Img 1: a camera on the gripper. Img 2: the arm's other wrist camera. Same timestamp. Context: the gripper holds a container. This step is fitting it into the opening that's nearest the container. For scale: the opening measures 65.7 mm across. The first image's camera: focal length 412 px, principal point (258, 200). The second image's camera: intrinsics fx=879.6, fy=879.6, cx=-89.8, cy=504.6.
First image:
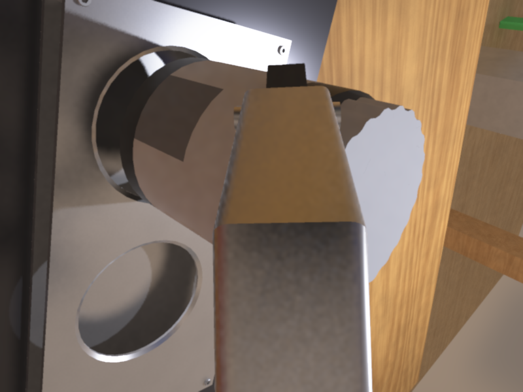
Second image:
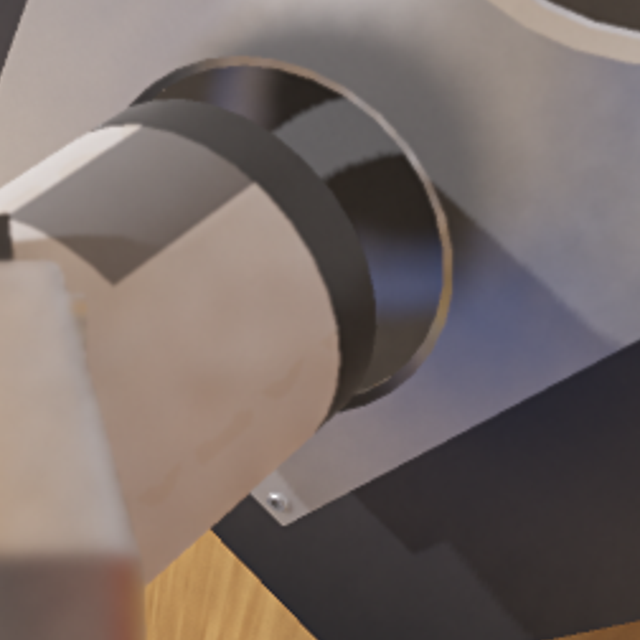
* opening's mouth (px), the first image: (171, 130)
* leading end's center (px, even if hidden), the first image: (188, 137)
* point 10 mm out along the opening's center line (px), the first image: (184, 136)
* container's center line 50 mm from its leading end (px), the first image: (274, 172)
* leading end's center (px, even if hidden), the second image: (207, 277)
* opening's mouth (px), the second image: (249, 255)
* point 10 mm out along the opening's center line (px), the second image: (216, 283)
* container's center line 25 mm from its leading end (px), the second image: (111, 351)
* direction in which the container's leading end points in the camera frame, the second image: [0.75, -0.58, 0.31]
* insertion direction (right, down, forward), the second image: [0.72, -0.60, 0.35]
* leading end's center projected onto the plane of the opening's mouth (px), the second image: (242, 248)
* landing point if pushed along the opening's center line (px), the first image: (175, 130)
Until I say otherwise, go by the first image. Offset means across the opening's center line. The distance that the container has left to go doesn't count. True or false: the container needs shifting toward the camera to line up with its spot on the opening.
True
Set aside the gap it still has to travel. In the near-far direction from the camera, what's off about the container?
It's too far from the camera.
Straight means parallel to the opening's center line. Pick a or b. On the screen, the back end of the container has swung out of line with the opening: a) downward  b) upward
b
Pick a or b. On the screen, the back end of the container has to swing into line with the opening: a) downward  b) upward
a
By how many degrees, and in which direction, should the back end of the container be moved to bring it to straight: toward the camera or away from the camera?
2°, toward the camera
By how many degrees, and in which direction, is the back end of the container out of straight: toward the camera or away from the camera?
2°, away from the camera
